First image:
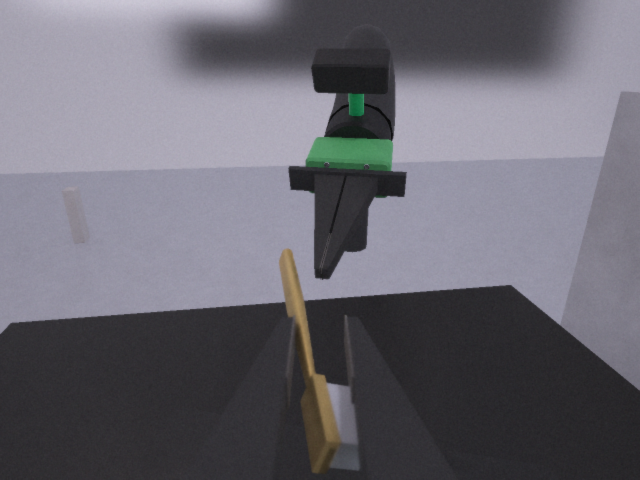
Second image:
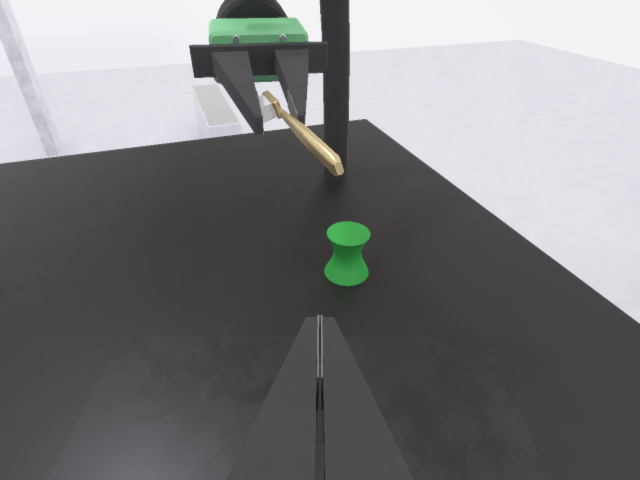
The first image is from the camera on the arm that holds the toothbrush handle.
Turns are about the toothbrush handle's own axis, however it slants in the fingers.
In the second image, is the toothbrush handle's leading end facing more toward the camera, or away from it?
Toward

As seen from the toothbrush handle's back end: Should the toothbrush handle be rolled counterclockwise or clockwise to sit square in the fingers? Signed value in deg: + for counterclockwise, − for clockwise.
+20

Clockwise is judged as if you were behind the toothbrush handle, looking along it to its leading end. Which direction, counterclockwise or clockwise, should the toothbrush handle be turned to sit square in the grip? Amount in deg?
Counterclockwise, 20°

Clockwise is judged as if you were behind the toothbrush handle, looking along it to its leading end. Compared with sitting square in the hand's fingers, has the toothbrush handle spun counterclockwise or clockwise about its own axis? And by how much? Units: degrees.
Clockwise, 20°
